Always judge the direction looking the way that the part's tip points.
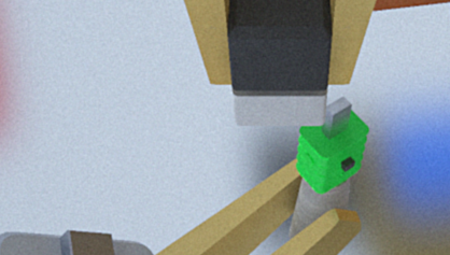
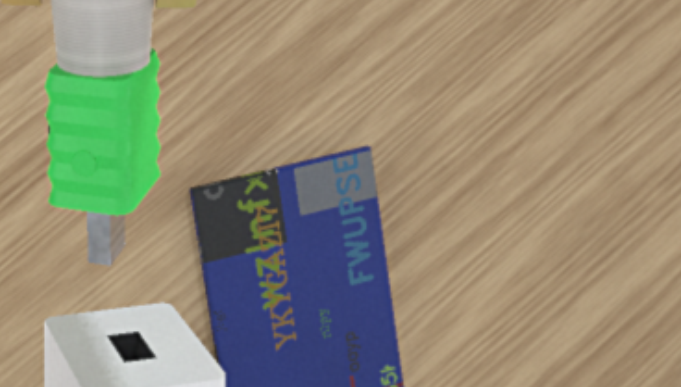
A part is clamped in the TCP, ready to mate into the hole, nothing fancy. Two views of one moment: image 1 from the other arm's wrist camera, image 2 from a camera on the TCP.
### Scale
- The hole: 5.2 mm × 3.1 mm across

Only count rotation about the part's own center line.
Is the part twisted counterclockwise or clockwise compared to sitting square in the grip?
Clockwise
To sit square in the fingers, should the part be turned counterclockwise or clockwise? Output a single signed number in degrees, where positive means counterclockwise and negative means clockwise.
20
